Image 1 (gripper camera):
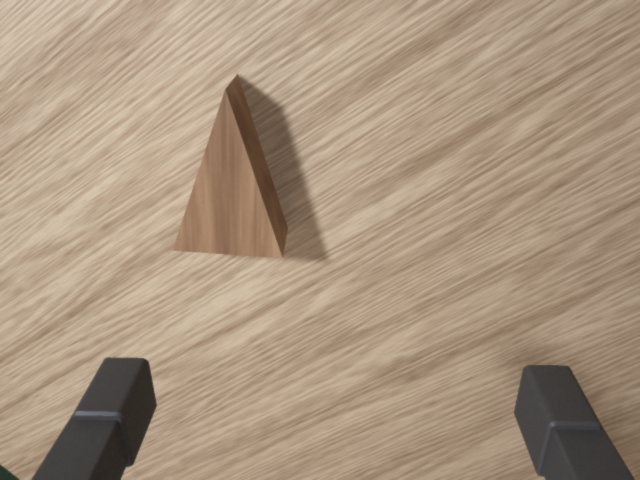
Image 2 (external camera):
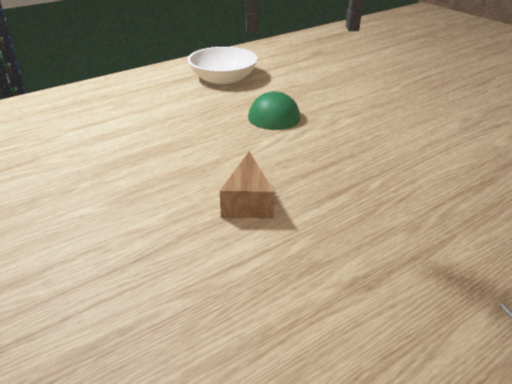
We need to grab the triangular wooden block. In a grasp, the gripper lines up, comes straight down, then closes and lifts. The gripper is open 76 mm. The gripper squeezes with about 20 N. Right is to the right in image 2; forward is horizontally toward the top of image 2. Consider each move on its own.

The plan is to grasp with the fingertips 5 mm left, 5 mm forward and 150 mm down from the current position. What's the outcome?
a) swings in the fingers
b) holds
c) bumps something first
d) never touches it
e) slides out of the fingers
c

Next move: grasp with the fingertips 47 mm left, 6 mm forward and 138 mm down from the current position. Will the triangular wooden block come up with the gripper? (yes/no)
yes

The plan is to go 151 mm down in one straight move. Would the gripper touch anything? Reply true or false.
true

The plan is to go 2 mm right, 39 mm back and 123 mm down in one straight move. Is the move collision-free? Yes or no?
Yes

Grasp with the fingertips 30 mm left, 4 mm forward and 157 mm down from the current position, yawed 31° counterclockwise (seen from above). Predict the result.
A finger hits the triangular wooden block on the way in.

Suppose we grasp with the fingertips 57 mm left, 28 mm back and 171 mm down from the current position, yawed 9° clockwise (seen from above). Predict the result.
A finger hits the table on the way in.

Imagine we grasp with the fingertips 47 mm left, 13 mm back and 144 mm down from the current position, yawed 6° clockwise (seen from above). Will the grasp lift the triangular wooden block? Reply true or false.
true

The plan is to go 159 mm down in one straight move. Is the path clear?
No

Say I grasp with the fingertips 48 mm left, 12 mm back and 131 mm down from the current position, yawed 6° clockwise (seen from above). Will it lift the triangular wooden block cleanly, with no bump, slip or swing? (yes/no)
no
